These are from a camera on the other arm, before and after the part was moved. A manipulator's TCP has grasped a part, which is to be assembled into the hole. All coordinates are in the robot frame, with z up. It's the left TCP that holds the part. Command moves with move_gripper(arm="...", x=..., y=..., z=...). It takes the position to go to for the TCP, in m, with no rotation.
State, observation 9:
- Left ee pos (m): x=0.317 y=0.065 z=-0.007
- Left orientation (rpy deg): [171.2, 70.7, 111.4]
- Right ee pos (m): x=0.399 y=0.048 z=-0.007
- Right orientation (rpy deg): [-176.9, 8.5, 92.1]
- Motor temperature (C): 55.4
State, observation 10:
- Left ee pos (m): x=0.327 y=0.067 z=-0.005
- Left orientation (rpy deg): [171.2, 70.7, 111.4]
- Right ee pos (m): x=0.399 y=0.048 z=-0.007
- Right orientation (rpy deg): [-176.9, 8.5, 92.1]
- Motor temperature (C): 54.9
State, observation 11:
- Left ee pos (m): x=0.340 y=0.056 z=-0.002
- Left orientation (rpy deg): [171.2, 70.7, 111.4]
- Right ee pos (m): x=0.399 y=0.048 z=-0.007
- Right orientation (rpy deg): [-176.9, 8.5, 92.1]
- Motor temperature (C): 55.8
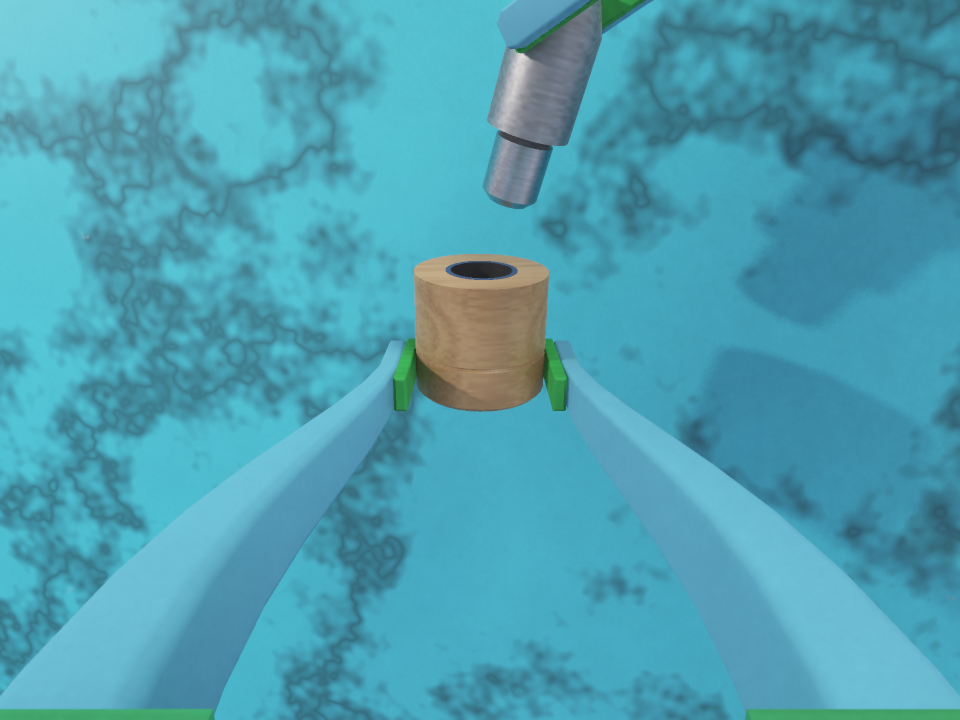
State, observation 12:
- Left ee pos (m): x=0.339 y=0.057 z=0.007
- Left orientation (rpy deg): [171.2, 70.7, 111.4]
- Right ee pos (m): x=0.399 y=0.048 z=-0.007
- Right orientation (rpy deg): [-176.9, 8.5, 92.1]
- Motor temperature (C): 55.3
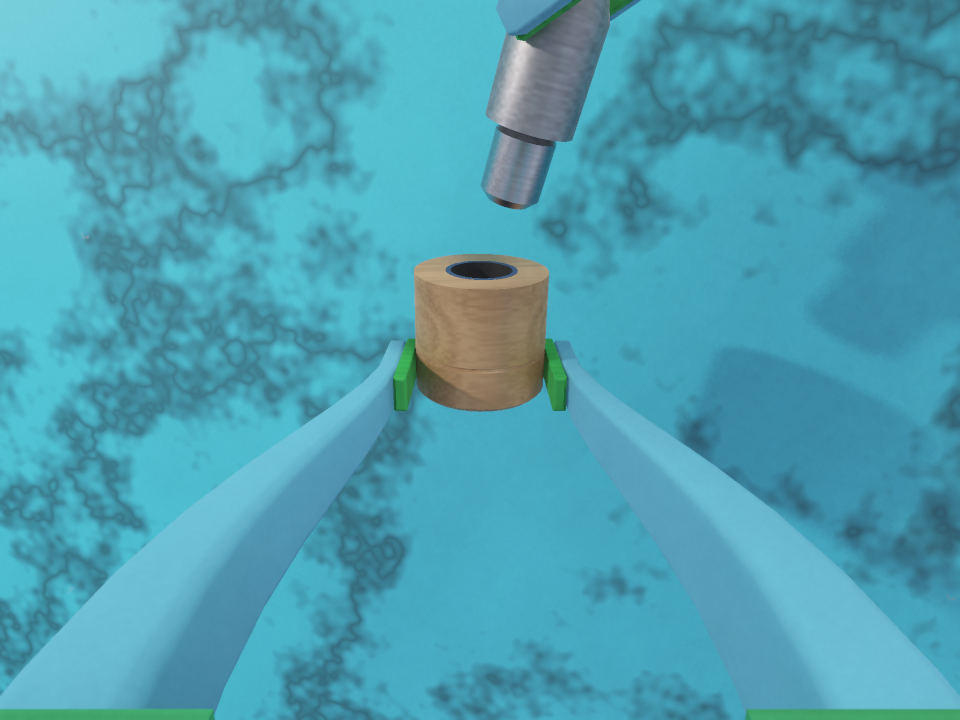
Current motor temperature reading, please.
55.3 C
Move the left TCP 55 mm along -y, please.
move_gripper(arm="left", x=0.339, y=0.002, z=0.007)
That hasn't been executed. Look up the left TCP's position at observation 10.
x=0.327 y=0.067 z=-0.005
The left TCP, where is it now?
x=0.339 y=0.057 z=0.007
